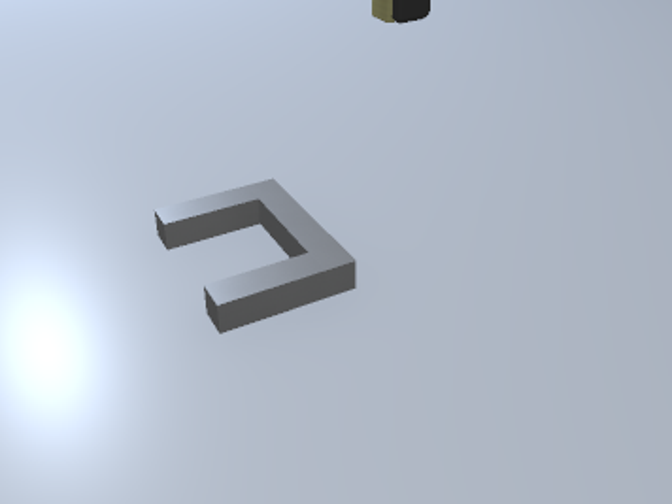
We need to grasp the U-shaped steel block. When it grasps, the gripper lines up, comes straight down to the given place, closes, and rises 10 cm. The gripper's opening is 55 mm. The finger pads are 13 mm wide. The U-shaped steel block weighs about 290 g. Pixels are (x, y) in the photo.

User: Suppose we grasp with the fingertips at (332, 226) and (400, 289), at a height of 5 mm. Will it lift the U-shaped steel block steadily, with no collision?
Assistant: No.
